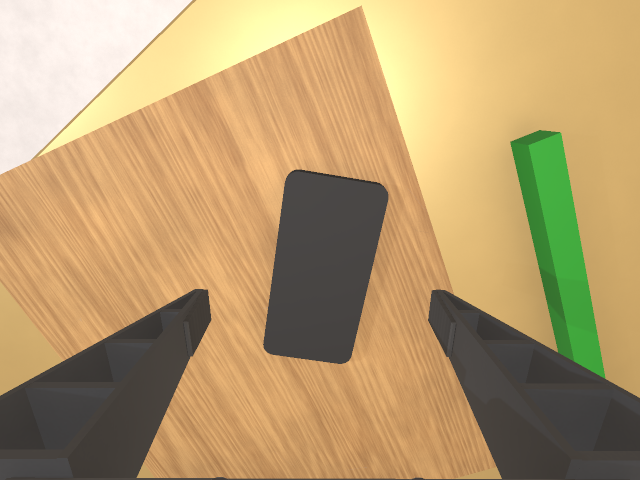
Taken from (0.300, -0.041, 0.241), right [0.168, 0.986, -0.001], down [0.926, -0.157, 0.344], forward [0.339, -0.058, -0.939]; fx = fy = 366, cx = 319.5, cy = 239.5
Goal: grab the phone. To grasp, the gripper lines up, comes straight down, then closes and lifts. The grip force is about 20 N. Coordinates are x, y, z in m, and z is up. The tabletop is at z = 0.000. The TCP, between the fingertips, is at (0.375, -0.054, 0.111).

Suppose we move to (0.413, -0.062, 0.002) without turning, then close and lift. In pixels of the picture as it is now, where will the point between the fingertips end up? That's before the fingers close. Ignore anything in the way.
(317, 275)

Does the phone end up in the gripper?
Yes

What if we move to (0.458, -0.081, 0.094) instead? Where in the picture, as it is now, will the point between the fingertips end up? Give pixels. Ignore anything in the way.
(295, 431)

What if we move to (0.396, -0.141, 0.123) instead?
(116, 397)
